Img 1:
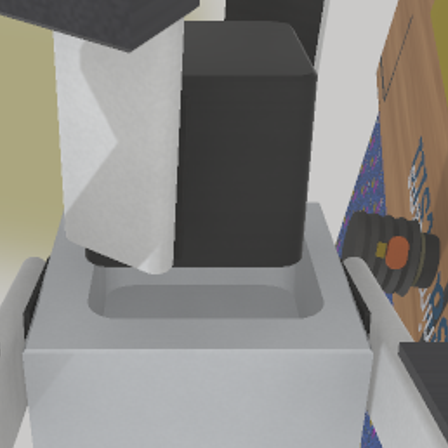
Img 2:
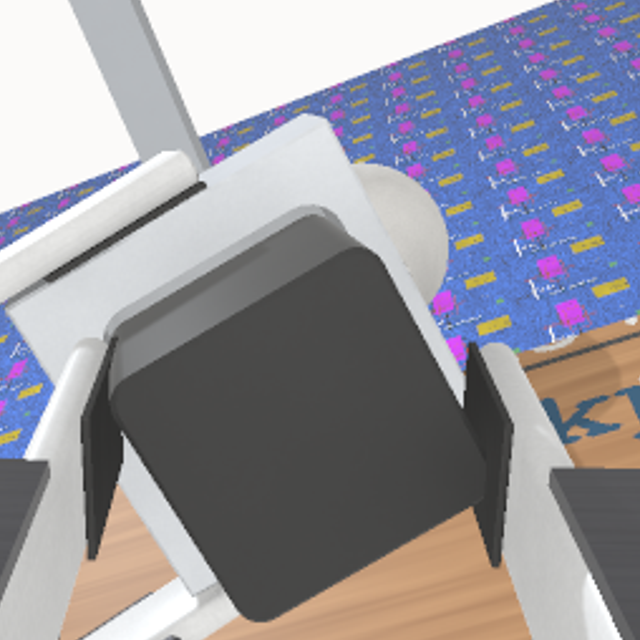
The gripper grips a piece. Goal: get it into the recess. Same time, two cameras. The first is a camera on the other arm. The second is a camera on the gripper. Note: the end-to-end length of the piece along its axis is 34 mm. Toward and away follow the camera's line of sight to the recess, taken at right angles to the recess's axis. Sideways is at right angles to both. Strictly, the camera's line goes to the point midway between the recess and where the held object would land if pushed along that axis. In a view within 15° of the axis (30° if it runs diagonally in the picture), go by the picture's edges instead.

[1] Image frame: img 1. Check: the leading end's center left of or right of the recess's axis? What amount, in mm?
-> Left, 2.3 mm

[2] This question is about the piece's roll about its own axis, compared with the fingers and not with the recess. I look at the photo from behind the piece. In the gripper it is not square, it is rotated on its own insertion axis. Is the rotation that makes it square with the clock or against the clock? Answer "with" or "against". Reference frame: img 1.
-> with

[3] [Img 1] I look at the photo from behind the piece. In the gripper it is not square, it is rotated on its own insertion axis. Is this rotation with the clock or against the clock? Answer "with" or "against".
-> against

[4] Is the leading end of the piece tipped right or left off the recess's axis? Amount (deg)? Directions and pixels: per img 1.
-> 0°
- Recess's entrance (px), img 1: (203, 259)
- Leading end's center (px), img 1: (192, 220)
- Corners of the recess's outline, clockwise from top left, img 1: (104, 212), (297, 212), (329, 318), (84, 318)
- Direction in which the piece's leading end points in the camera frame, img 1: [0.00, 0.87, 0.49]
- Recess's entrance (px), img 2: (272, 373)
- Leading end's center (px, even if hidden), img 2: (272, 375)
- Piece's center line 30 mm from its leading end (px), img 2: (303, 434)
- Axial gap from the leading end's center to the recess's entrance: 8.7 mm
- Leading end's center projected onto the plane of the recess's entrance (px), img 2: (265, 361)
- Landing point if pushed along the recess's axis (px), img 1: (192, 259)
